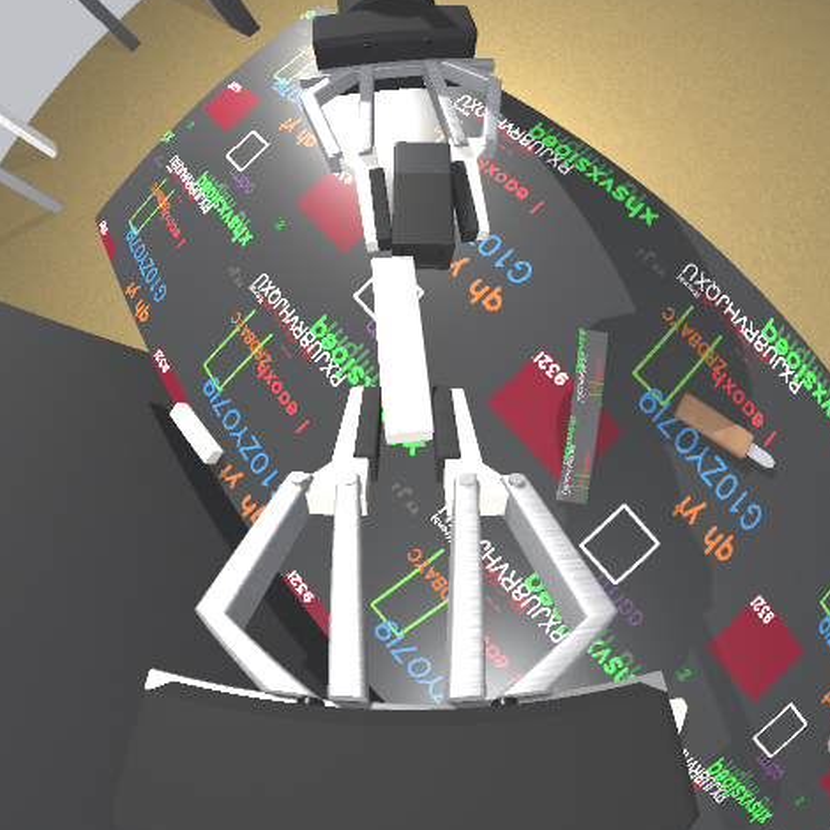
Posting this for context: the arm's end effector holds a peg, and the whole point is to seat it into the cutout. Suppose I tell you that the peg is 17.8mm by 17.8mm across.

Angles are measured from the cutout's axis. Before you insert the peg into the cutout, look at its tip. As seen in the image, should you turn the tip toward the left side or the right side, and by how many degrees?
The right side, 6 degrees
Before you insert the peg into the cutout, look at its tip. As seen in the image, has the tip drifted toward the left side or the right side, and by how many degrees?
The left side, 6 degrees
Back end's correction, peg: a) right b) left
b
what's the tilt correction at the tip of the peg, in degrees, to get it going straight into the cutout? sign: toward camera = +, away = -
+10°
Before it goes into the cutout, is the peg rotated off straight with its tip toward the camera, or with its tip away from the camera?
It's rotated with its tip away from the camera.
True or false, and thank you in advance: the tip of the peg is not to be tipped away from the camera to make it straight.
True
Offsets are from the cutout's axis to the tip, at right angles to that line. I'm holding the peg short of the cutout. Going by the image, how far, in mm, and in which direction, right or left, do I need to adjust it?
13.1 mm, right
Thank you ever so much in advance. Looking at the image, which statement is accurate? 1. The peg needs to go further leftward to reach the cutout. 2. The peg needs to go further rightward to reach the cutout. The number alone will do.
2
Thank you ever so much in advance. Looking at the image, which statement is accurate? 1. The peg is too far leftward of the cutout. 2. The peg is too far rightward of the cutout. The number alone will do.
1
